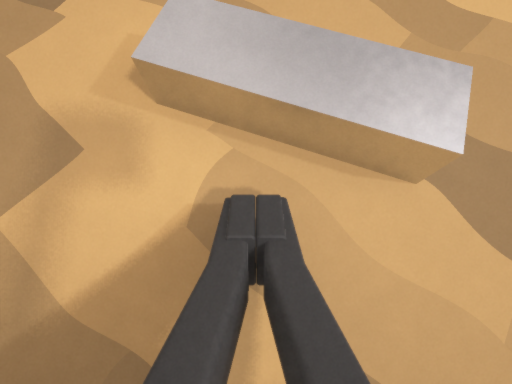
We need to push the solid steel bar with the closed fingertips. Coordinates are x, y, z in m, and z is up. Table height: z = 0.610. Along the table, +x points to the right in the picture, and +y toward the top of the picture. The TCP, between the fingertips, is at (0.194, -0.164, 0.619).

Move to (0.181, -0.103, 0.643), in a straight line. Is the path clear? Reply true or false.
false

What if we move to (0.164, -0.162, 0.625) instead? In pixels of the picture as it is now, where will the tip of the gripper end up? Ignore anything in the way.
(169, 208)

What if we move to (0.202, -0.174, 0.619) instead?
(277, 245)

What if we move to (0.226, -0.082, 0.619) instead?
(323, 48)
